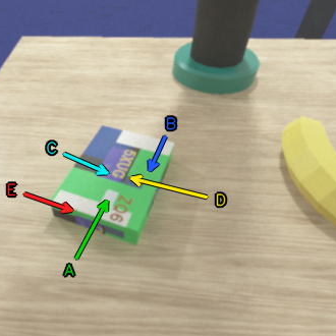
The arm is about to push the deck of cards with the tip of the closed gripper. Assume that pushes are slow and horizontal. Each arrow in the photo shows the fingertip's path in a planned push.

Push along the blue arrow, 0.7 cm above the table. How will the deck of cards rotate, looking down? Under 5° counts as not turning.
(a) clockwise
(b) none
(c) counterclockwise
a
